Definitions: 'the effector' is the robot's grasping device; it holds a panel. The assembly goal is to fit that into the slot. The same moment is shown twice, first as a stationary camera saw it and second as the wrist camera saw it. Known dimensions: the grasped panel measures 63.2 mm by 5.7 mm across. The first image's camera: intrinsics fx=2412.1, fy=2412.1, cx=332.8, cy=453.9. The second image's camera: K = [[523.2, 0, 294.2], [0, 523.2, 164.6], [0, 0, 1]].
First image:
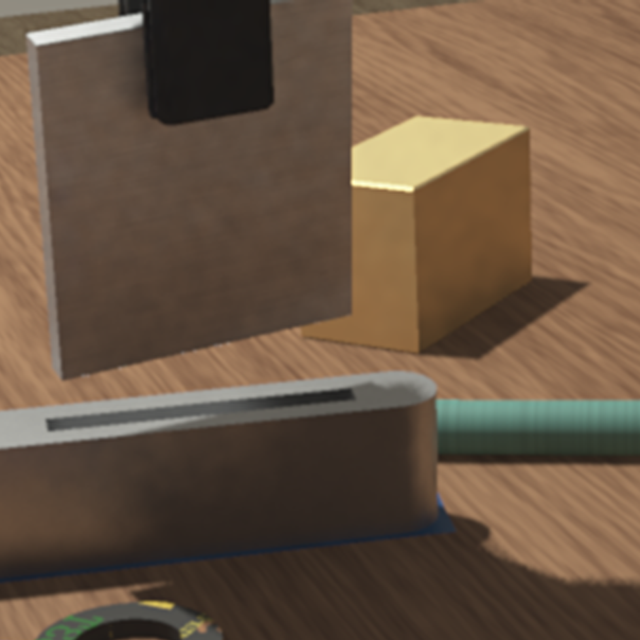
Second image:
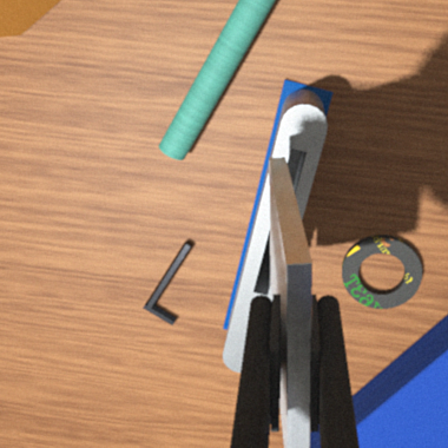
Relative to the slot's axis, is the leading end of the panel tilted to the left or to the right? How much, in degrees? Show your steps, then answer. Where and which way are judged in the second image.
Leading end at [277, 239]
50 mm back along its center line: [290, 325]
If it were straight, that would be at [272, 322]
The difference has a component of 18.5 px to the right
At about 3.66 px/mm, that's 18.5 / 3.66 = 5.1 mm
Its rear end leans asin(5.1 / 50) = 6° that way, so its leading end points to the left
So: Left, 6°
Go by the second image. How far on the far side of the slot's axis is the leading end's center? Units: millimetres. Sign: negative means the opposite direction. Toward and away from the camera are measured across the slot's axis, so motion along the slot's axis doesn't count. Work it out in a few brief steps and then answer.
The second image: leading end at [277, 239], slot at [278, 225]
The first image: leading end at [205, 341], slot at [201, 409]
Let g be the gap along the axis, d the offset away from the second image's camera, and s the offset to the right in the second image
s ≈ 0.0 mm
In the second image it looks 5.0 mm out along the axis: 0.43 g + 0.9 d = 5.0
In the first image it looks 13.7 mm out along the axis: 0.9 g - 0.12 d - 0.42 s = 13.7
Solving: g = 15.0 mm, d = -1.6 mm
So: -1.6
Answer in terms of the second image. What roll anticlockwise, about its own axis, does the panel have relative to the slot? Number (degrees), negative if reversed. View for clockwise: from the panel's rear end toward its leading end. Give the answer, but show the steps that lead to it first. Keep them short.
Across its leading end, its midline runs from [269, 239] to [285, 238]
Matched to the slot, that would run from [270, 237] to [285, 240]
So it's rolled about 14° anticlockwise
So: 14
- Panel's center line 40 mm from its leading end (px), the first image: [198, 162]
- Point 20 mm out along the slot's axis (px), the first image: [196, 320]
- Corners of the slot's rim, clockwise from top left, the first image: [45, 418], [351, 387], [356, 399], [47, 432]
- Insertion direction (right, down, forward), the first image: [0.03, 0.89, 0.45]
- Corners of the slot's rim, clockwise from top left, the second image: [290, 148], [307, 152], [267, 295], [253, 292]
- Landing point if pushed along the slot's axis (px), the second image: [279, 221]
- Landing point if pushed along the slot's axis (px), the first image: [209, 408]
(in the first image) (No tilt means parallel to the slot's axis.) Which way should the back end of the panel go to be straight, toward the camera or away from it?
Away from the camera, by 6°.
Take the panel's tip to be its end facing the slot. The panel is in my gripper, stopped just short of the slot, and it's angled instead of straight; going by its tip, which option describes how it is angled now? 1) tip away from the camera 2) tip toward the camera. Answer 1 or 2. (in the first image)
1
